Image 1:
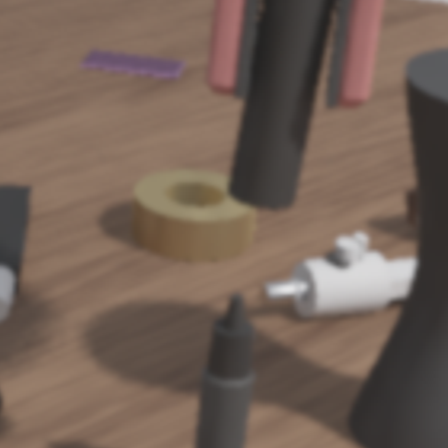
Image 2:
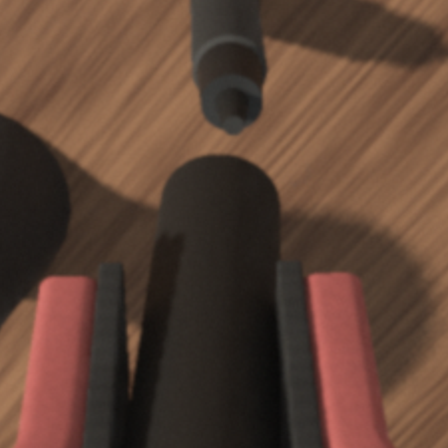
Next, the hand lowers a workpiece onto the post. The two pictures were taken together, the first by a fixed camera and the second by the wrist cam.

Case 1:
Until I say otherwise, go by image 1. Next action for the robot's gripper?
Swing the workpiece's back end 3.8° to the left and 3.8° nearer to the camera, pivoting on its leading end. Shift the workpiece 1.9 mm to the left and 1.6 mm further from the camera. Then push it straight on.
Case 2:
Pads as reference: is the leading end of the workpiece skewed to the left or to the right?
left
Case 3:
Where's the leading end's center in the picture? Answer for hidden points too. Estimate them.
(260, 198)
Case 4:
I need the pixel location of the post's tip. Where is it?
(237, 296)
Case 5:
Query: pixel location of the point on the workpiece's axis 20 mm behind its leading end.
(282, 84)
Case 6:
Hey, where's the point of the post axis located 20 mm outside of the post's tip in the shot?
(249, 192)
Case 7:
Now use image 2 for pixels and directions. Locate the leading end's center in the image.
(220, 203)
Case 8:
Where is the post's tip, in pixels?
(233, 126)
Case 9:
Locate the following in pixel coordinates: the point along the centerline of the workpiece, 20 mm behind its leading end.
(210, 337)
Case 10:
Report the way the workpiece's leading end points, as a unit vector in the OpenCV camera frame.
[0.07, -0.49, 0.87]
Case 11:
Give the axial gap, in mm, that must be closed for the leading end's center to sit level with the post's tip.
19.9 mm
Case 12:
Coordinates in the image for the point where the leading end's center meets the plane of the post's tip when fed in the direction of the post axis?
(216, 114)
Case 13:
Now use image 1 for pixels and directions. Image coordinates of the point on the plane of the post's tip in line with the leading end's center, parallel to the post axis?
(247, 301)
